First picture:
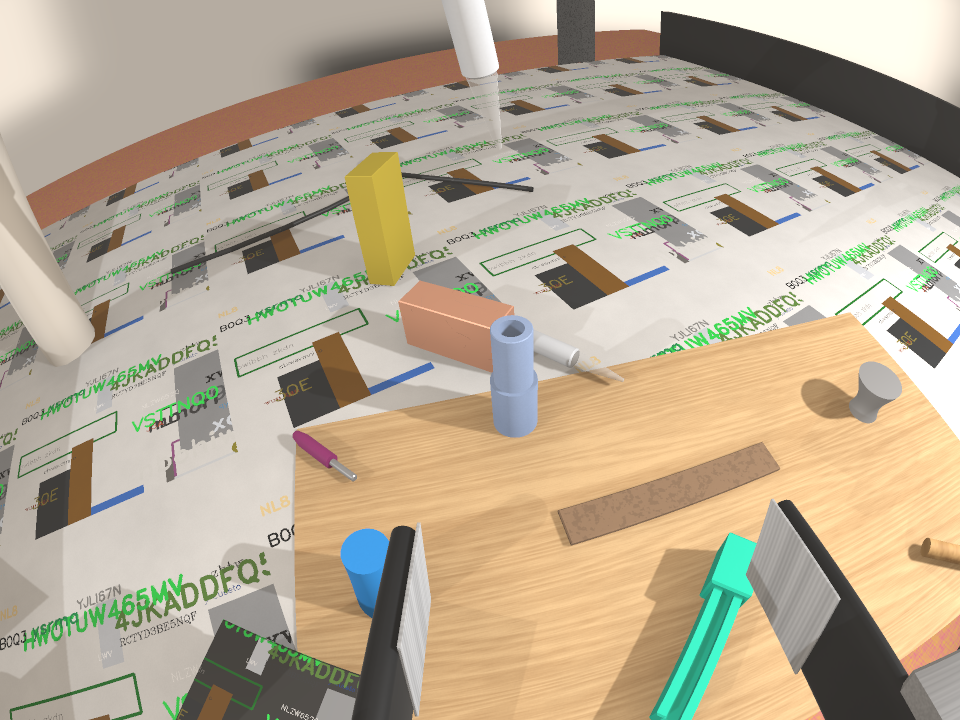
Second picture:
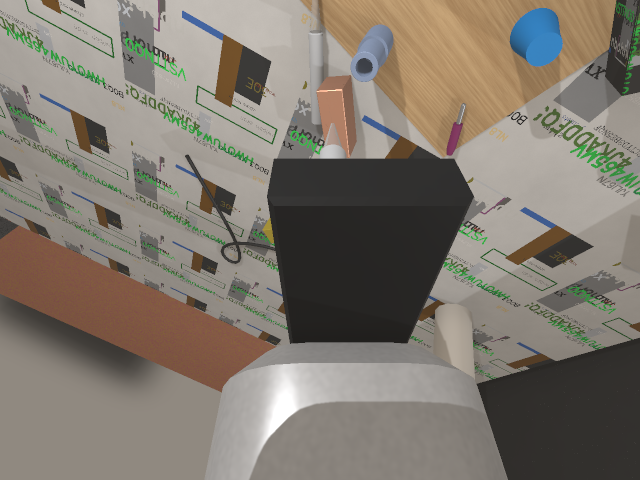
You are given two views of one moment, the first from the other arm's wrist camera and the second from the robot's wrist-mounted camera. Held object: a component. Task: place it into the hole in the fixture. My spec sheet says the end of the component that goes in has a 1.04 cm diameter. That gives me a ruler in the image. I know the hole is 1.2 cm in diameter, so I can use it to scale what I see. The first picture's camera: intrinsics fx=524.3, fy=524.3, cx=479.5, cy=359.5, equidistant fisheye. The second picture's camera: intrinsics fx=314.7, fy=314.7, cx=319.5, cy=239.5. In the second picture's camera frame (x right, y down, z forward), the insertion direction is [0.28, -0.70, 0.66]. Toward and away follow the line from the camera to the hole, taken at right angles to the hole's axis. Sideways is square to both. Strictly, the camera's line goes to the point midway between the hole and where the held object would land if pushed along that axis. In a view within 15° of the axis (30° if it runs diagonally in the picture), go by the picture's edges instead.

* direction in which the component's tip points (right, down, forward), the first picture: [0.21, 0.54, 0.82]
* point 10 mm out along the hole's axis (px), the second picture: x=361, y=72
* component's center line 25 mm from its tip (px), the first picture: x=485, y=88
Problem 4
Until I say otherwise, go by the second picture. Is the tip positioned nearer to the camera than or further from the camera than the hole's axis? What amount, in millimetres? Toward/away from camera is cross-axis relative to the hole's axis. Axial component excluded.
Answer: 1.1 mm further
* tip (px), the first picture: x=499, y=148
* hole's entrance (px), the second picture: x=364, y=67
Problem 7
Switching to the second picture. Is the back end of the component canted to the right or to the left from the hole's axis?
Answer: right
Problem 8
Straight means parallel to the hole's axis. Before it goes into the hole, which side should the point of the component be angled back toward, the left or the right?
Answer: It should be angled back toward the right.
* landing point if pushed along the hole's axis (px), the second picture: x=363, y=69
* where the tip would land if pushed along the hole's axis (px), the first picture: x=509, y=327
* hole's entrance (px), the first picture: x=511, y=328
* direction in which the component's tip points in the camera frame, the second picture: [0.03, -0.70, 0.71]
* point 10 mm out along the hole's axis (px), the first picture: x=510, y=310
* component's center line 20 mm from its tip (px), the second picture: x=332, y=143
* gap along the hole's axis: 84.1 mm
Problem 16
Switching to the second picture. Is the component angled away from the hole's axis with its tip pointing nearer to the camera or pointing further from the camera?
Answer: further
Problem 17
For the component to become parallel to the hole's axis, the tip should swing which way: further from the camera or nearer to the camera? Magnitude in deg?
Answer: 8° nearer
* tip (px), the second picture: x=332, y=124
